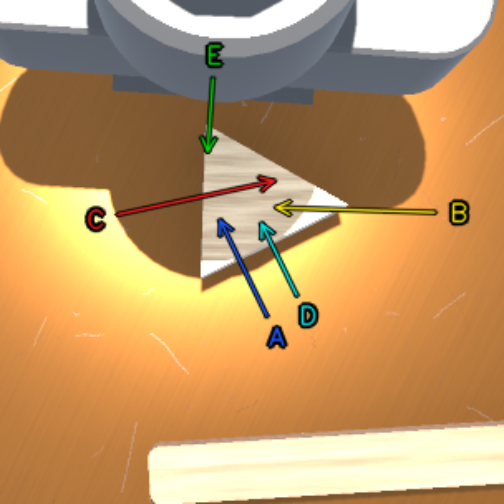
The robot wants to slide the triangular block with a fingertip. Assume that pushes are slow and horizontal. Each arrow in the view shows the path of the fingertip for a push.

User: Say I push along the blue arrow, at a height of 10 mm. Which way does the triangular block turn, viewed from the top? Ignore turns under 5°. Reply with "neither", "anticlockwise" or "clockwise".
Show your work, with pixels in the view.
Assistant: The push goes from (267, 316) to (220, 220).
In the view, it goes mostly up.
The center of mass is at (249, 205).
The push's line passes left of the center of mass.
Pushing up, left of the center of mass, turns it clockwise.
Answer: clockwise
